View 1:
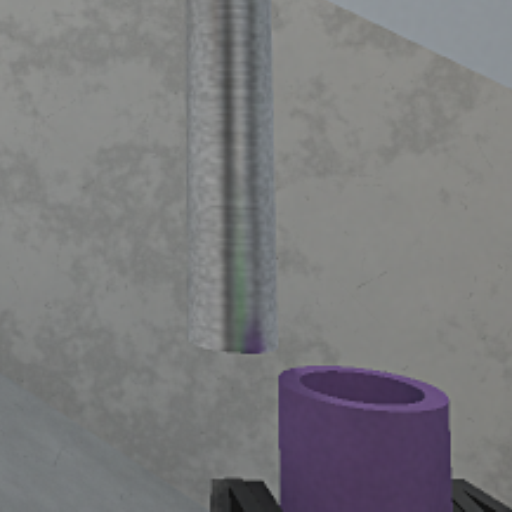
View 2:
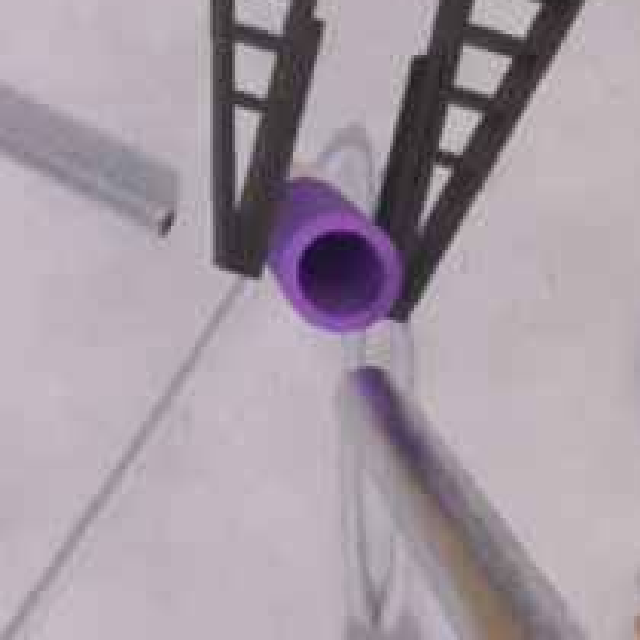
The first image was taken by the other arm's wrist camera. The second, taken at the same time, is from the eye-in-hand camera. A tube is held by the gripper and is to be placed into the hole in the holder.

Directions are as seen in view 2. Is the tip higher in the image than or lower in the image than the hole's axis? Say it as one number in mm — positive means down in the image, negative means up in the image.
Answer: 18.6
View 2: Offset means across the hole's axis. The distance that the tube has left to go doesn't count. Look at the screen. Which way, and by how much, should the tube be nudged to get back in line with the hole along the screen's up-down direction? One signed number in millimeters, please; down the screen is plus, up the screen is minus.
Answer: -18.6 mm
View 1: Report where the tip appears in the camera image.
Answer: [232, 342]
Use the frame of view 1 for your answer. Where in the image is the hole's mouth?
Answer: [361, 386]
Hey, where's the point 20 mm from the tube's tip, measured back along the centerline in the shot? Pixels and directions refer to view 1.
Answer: [230, 180]
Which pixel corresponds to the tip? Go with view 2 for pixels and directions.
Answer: [370, 403]
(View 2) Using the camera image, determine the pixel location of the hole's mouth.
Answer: [341, 273]
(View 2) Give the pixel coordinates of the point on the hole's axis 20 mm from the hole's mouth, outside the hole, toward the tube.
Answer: [371, 311]
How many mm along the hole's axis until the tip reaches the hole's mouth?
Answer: 0.4 mm
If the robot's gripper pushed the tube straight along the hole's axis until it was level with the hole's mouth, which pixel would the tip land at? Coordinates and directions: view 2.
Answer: [369, 402]
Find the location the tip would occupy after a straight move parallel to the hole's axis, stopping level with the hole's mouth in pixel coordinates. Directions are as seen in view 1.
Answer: [232, 346]
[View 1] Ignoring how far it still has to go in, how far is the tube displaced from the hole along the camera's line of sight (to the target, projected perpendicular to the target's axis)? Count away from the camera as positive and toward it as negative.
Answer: +12.7 mm
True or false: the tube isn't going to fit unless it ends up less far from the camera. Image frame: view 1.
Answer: True
